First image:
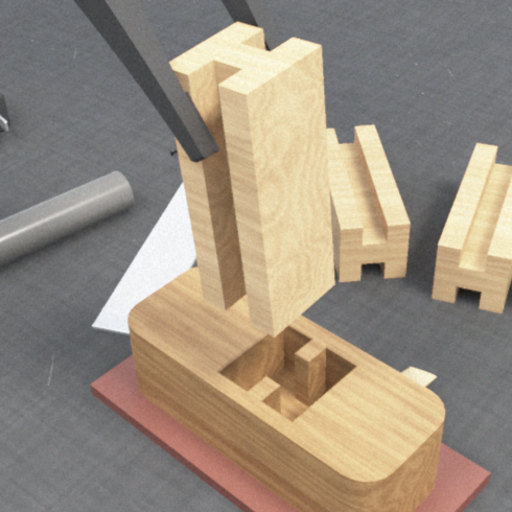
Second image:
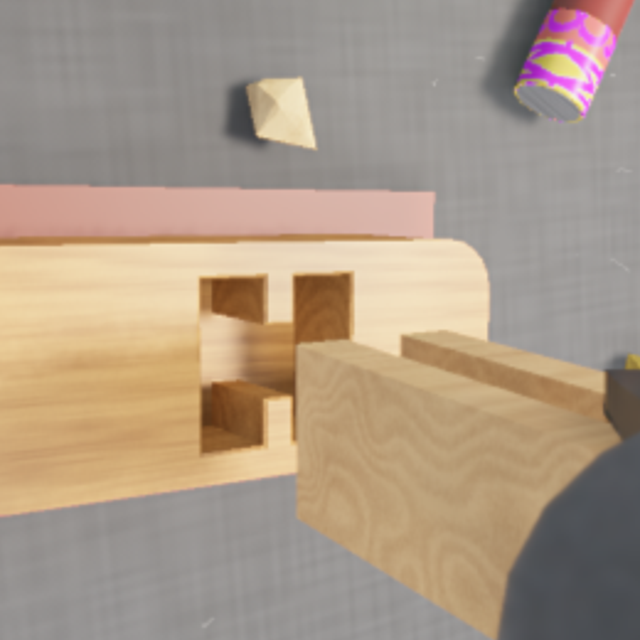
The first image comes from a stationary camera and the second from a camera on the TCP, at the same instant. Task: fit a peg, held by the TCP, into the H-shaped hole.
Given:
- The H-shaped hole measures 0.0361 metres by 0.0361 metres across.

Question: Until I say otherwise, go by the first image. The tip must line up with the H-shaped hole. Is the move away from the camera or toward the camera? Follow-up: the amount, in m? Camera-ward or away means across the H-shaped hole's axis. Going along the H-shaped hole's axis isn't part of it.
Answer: Away, 0.0026 m
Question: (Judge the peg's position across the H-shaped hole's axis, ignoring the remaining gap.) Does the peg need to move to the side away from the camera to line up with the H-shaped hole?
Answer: Yes
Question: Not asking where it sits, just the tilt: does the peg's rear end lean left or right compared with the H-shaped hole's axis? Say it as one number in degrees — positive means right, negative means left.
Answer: -4
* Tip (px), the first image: (269, 292)
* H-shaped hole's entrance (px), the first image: (287, 367)
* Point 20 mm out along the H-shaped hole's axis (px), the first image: (286, 328)
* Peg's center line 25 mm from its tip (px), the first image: (262, 233)
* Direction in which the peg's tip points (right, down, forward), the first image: [0.13, 0.77, 0.63]
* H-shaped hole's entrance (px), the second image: (279, 361)
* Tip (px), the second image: (373, 421)
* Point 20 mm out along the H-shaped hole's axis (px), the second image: (329, 374)
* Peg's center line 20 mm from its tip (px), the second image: (434, 447)
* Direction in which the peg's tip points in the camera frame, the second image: [-0.54, -0.17, 0.82]
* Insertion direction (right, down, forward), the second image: [-0.58, -0.12, 0.80]
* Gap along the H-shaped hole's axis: 0.0394 m
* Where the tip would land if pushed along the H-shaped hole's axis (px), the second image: (269, 389)
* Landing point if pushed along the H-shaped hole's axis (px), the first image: (271, 373)
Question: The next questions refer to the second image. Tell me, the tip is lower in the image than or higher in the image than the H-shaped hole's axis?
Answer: Lower
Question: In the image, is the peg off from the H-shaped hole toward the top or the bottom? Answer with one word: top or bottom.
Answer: bottom
